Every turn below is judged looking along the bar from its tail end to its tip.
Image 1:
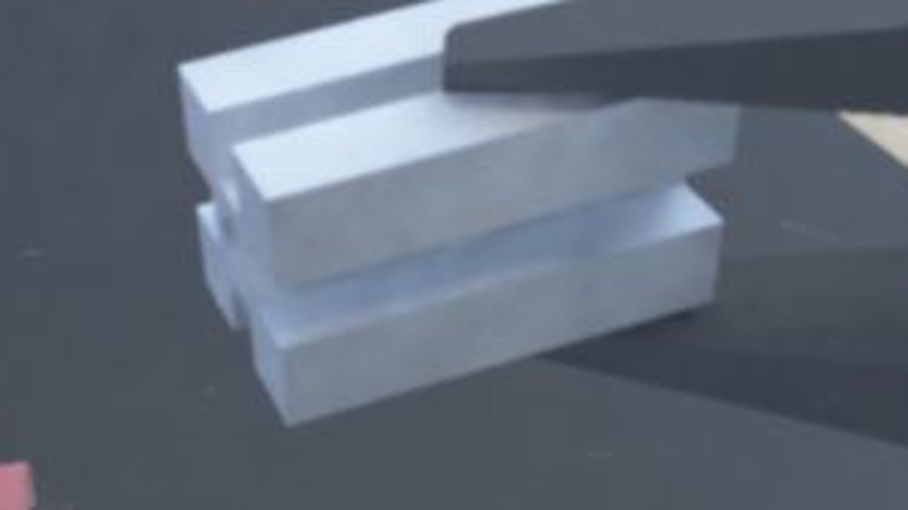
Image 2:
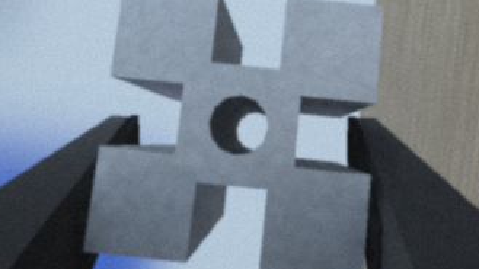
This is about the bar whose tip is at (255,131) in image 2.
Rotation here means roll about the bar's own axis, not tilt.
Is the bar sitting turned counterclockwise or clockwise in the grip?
Clockwise
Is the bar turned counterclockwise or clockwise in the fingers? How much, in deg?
6° clockwise
